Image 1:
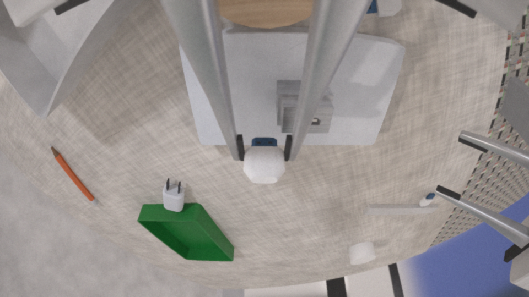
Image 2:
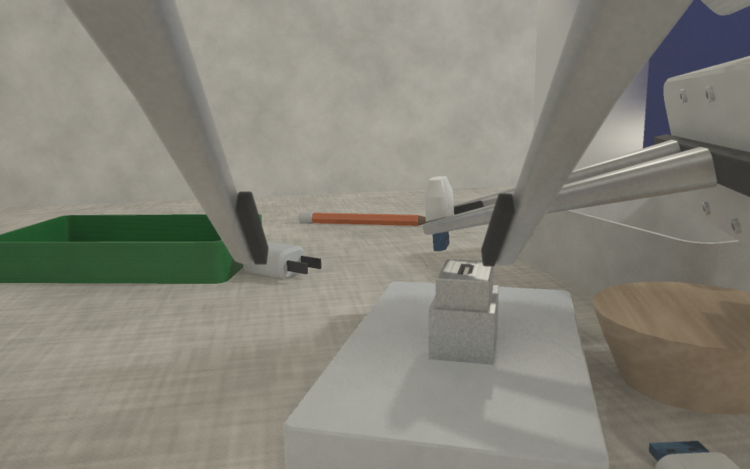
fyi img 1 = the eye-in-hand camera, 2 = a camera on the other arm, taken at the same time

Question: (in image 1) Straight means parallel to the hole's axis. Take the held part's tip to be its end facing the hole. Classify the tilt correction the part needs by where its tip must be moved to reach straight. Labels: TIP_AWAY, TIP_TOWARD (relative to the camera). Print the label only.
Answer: TIP_AWAY
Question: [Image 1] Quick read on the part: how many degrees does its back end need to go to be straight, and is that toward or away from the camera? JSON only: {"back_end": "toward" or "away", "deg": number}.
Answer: {"back_end": "toward", "deg": 4}
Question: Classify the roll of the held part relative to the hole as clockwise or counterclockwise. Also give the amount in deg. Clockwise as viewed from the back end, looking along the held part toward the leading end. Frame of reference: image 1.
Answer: Clockwise, 1 degree
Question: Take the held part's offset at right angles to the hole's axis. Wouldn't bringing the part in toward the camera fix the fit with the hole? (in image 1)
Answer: Yes
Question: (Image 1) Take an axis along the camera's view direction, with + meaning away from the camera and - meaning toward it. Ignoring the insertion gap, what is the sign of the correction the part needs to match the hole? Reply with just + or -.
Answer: -
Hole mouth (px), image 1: [307, 121]
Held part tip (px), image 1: [264, 139]
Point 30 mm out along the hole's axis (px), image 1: [316, 162]
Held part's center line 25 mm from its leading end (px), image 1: [264, 176]
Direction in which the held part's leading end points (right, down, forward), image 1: [0.00, -0.73, 0.68]
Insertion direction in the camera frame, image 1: [0.00, -0.69, 0.73]
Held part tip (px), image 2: [442, 247]
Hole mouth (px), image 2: [466, 269]
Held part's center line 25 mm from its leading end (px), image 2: [438, 183]
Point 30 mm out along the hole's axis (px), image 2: [467, 183]
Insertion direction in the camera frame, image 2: [0.02, 0.98, 0.20]
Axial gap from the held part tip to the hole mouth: 2.1 mm
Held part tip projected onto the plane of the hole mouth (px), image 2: [442, 252]
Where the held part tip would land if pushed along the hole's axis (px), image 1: [264, 137]
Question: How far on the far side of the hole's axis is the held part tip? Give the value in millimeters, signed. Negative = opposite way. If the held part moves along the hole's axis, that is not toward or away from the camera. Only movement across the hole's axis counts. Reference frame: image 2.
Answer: 24.1
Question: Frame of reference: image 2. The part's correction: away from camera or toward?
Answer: Toward the camera.
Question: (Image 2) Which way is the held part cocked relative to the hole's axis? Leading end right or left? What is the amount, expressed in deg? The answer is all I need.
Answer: Right, 4 degrees
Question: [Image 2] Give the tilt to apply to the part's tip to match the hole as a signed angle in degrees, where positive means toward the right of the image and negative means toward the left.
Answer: -4°
